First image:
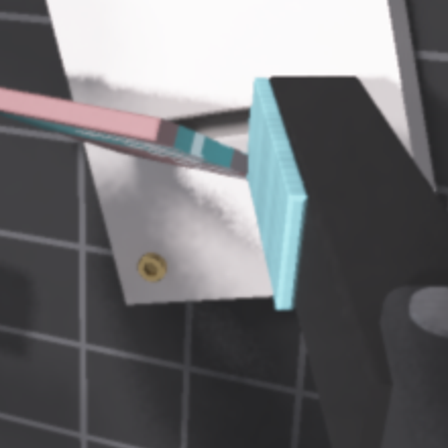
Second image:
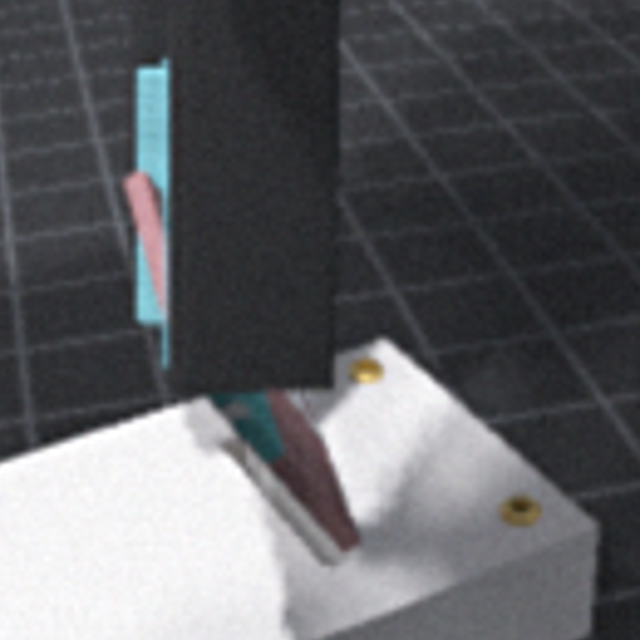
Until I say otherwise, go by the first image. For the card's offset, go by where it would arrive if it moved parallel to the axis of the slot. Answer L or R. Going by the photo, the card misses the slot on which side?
L
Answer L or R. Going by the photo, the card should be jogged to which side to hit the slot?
R
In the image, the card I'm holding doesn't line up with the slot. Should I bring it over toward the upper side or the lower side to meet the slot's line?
upper
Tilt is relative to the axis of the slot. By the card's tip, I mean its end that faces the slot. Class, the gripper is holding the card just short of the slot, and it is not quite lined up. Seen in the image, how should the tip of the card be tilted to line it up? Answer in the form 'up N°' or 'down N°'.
up 26°
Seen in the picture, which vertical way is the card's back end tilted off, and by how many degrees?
Up, 26°
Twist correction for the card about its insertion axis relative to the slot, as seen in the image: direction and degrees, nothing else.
counterclockwise 17°
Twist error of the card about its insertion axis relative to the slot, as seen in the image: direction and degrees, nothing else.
clockwise 17°
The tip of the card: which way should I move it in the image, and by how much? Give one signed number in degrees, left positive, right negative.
13°
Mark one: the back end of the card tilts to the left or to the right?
left
